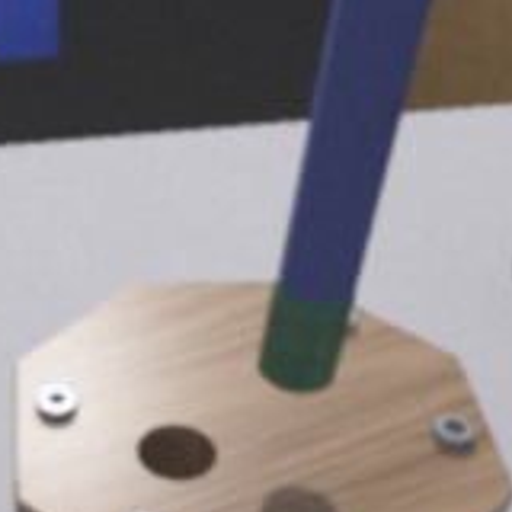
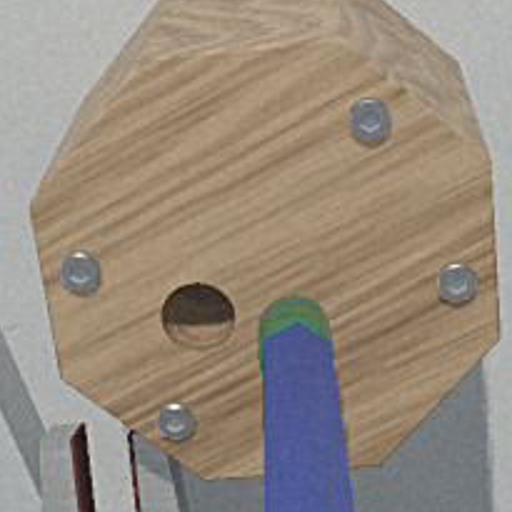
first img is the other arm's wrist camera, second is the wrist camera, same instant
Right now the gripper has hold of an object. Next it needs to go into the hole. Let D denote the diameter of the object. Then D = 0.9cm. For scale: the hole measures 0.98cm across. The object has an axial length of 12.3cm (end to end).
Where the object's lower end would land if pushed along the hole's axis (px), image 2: (294, 297)
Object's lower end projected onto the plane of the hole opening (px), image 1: (280, 441)
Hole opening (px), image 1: (176, 452)

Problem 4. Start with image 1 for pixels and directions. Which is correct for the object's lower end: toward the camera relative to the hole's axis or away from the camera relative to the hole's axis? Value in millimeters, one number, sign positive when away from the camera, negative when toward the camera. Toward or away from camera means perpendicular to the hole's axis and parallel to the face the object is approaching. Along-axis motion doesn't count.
+5

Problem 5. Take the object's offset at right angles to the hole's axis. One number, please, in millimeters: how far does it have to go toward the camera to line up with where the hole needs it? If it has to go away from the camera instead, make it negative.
+5 mm
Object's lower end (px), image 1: (294, 376)
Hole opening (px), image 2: (198, 317)
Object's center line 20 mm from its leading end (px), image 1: (331, 218)

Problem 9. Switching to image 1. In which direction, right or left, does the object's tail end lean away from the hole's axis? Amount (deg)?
Right, 1°

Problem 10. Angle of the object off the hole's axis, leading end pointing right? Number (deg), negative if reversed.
-1
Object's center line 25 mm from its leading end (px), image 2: (298, 394)

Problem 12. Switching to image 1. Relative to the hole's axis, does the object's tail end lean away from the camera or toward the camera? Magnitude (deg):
Away, 6°
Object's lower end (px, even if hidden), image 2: (293, 327)
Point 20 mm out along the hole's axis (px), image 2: (187, 381)
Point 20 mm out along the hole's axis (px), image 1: (192, 320)
